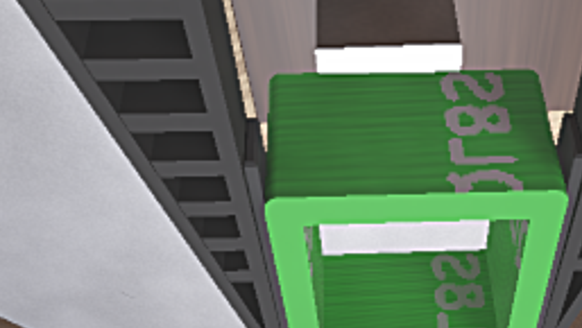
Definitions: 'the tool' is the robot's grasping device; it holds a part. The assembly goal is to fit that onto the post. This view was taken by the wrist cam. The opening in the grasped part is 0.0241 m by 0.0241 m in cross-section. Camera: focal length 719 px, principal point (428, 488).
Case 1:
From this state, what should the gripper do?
It's lined up and straight, so guide it straight on.

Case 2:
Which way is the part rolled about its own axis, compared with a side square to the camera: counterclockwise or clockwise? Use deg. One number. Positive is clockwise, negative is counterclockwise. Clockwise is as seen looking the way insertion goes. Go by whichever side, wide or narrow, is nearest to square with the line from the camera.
5
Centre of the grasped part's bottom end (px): (405, 184)
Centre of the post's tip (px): (391, 114)
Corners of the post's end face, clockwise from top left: (315, 50), (461, 44), (455, 168), (332, 173)
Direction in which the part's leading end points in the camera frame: [-0.08, -0.89, 0.45]
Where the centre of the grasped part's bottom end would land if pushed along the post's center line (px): (398, 113)
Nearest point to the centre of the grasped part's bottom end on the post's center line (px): (397, 184)
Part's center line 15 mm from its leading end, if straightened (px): (412, 268)
